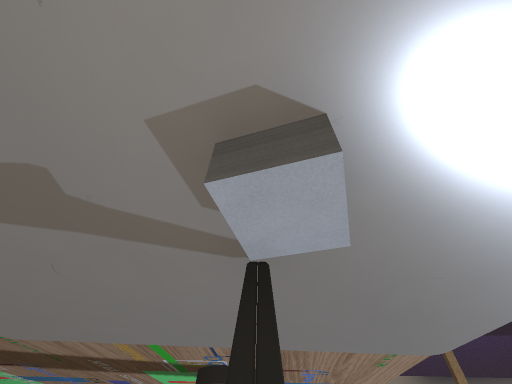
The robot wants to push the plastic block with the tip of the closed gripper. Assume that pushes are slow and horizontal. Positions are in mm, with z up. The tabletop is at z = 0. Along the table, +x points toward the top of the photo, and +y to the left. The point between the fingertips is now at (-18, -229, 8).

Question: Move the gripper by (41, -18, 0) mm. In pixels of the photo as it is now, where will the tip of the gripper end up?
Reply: (307, 211)

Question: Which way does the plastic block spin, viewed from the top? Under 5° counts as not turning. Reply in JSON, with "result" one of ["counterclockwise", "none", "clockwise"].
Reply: {"result": "counterclockwise"}
